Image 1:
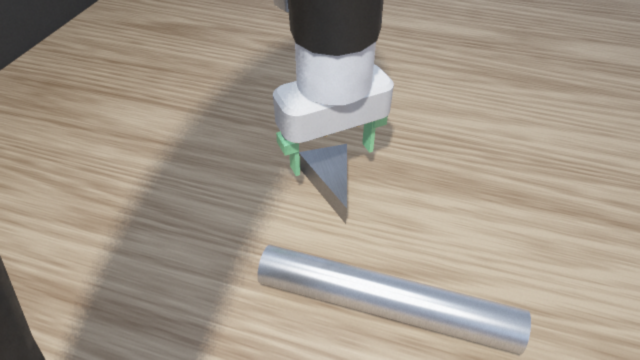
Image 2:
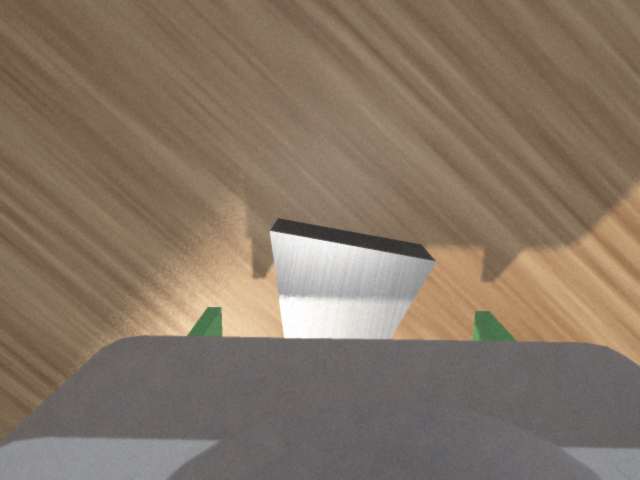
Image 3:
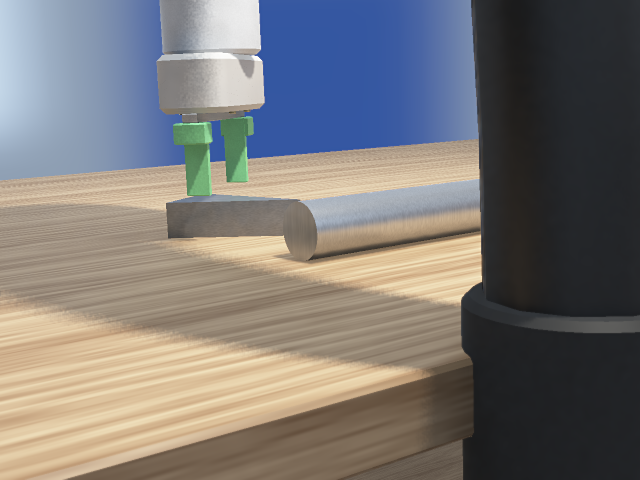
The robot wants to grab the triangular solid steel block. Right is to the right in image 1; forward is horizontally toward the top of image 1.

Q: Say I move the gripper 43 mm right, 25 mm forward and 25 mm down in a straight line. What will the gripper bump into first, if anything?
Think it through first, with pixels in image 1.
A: Path of the gripper's tip: (332, 159) to (370, 160)
Height above the table: 31 mm to 6 mm
After 21 mm, a finger hits the triangular solid steel block at (309, 164).
Answer: The triangular solid steel block
